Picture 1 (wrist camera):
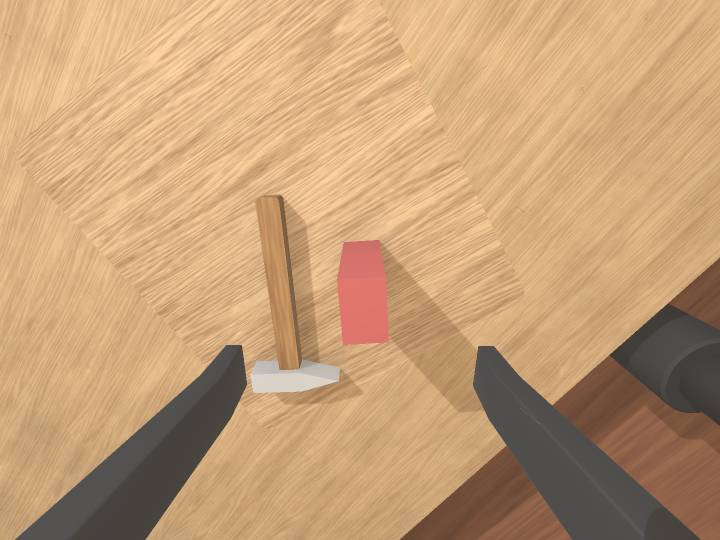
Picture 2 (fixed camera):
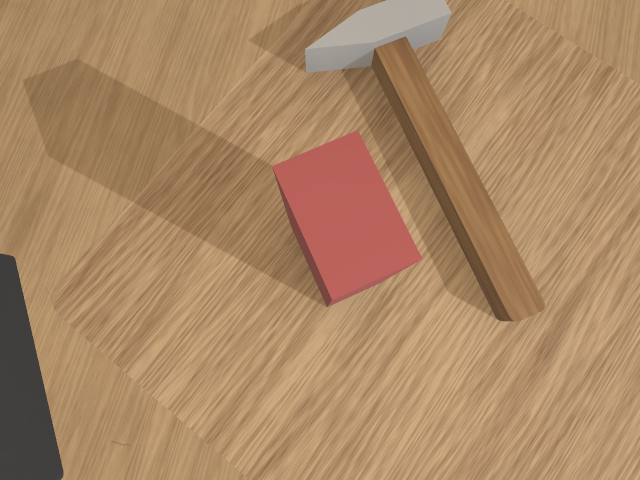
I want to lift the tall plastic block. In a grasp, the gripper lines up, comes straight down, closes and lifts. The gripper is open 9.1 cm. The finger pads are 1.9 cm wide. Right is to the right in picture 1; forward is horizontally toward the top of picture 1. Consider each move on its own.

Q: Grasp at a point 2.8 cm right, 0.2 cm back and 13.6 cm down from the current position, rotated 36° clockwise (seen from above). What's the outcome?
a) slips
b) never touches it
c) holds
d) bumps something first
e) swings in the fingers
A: a

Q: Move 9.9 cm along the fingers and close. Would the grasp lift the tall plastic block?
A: Yes

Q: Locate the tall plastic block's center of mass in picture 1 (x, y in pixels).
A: [363, 285]
